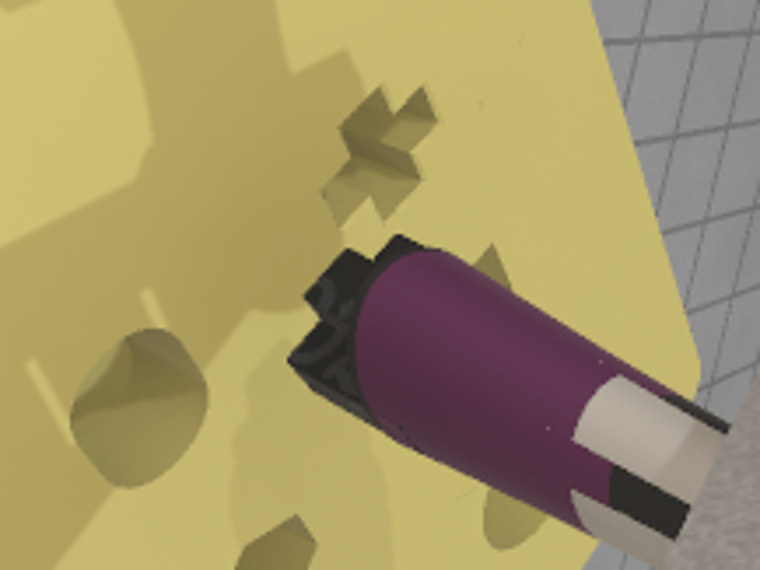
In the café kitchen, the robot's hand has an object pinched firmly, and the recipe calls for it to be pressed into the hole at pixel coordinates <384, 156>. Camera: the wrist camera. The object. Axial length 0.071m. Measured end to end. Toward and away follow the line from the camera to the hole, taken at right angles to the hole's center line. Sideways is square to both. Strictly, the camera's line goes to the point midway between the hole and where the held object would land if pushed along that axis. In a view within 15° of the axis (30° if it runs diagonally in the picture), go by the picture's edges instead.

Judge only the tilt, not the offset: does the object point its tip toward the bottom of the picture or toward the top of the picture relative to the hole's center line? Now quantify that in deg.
up, 5°
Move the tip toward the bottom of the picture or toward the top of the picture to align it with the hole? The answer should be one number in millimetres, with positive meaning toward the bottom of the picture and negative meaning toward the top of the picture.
-10.7
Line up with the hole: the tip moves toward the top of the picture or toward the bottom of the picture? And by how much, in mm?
up, 10.7 mm
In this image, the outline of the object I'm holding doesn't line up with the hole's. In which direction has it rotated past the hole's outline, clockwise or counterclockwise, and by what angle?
Counterclockwise, 7°.
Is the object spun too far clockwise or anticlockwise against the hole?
anticlockwise
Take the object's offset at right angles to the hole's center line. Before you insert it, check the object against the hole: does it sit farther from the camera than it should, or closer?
Closer
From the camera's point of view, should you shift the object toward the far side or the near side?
The far side
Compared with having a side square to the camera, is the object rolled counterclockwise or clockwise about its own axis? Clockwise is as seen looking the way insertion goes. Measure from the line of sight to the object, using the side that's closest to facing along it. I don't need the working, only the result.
clockwise
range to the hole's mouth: 13.3 cm
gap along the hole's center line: 7.4 mm
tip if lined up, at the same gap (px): (461, 184)
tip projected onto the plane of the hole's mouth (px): (272, 275)
